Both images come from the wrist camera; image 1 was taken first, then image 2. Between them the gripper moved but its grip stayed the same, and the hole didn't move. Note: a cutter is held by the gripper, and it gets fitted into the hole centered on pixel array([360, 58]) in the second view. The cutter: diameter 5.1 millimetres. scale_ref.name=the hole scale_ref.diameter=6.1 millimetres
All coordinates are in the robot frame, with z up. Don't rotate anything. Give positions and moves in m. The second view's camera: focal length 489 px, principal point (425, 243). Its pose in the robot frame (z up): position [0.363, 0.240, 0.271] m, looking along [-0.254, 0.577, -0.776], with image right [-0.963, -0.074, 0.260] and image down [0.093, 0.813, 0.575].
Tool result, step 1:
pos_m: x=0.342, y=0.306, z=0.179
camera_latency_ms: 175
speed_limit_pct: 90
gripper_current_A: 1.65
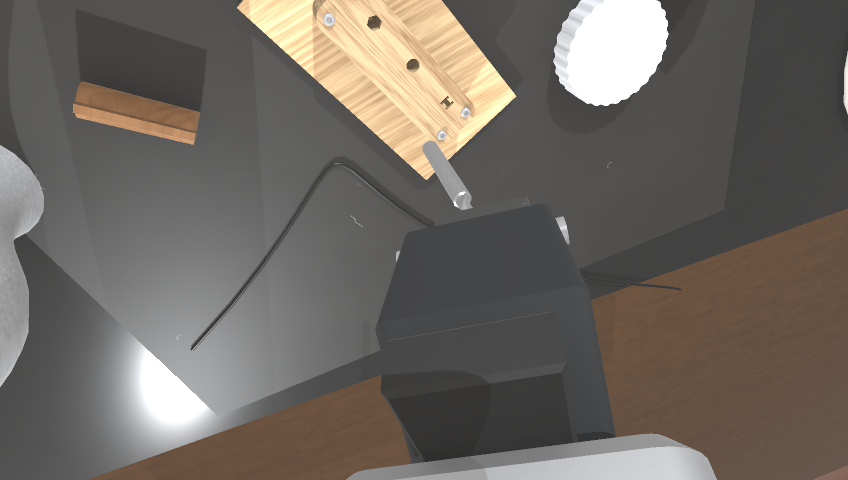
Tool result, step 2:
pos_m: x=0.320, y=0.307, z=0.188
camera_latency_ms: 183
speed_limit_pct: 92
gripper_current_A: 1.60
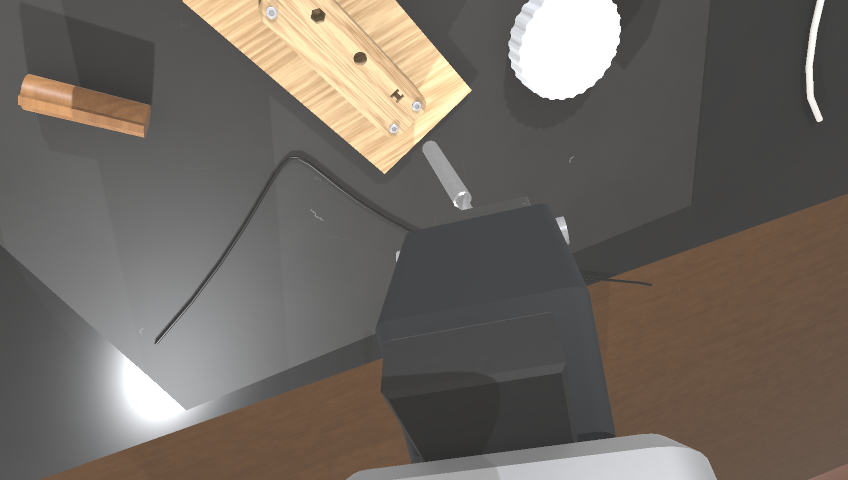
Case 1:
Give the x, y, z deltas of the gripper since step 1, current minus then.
x=-0.022, y=0.001, z=0.009
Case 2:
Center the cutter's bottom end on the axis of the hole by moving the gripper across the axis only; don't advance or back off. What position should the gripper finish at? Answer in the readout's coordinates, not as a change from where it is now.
x=0.329, y=0.303, z=0.188
